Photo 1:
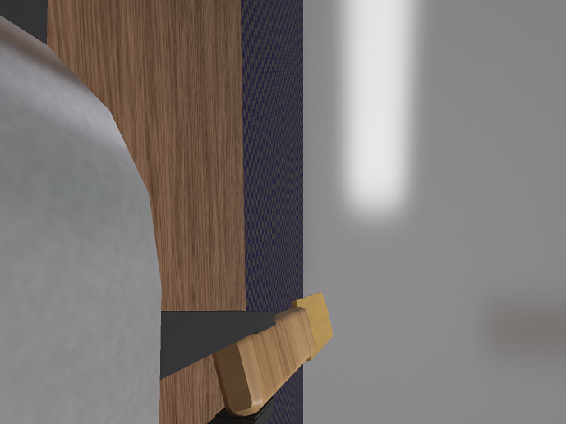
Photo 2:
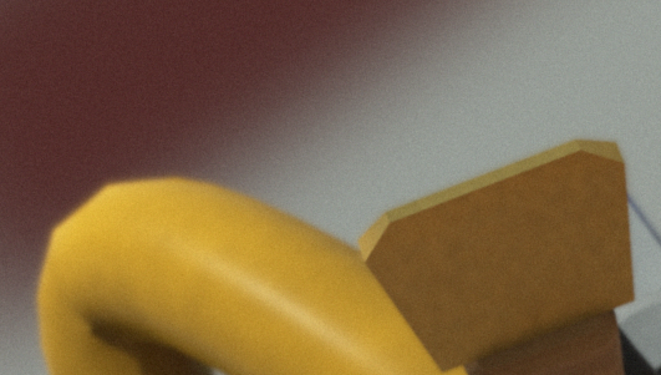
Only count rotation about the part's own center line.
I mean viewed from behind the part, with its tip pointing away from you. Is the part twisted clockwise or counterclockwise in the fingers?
counterclockwise
